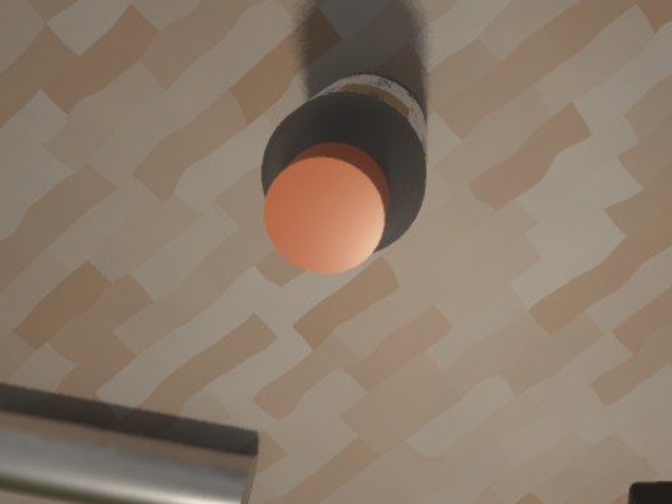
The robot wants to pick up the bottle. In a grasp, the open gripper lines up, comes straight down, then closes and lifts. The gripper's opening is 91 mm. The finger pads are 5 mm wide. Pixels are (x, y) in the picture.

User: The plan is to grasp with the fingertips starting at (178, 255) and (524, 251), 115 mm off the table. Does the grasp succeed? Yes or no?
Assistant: No
